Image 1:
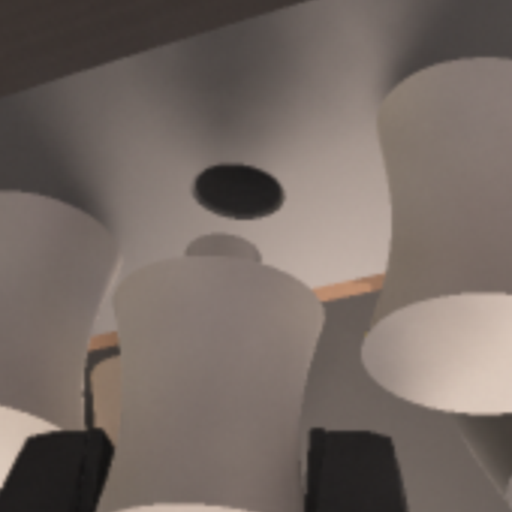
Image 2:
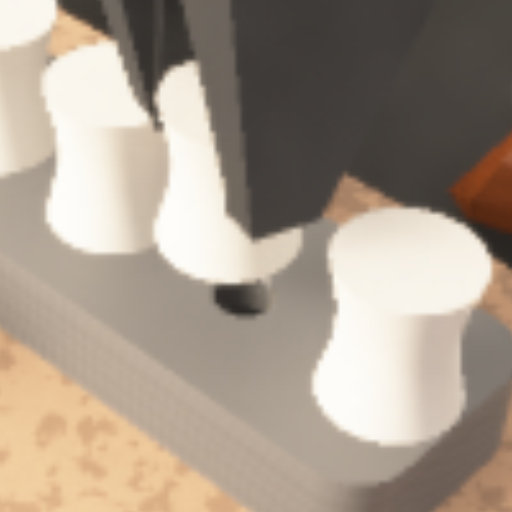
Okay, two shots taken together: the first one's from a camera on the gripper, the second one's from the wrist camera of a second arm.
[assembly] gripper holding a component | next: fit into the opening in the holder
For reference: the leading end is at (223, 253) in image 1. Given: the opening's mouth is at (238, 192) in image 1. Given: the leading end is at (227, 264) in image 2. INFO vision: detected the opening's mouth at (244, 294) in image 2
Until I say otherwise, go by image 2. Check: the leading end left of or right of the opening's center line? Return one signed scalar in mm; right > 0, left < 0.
-2.3

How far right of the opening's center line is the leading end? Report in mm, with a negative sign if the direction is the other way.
-2.3
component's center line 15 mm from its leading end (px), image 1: (210, 412)
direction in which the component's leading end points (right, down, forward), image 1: [-0.04, -0.82, 0.56]
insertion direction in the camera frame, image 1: [-0.01, -0.81, 0.58]
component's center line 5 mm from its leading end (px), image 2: (228, 235)
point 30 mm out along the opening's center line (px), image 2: (256, 104)
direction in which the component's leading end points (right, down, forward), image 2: [0.00, 0.72, 0.70]
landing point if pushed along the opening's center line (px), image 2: (225, 293)
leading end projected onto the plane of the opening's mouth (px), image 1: (229, 206)
